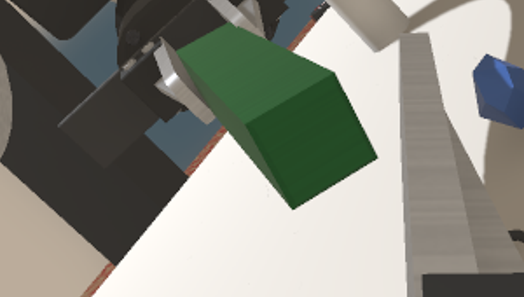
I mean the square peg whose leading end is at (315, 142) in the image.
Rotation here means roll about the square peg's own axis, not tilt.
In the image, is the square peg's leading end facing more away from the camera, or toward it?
Toward
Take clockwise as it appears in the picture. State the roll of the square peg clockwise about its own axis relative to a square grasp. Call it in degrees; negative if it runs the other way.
15
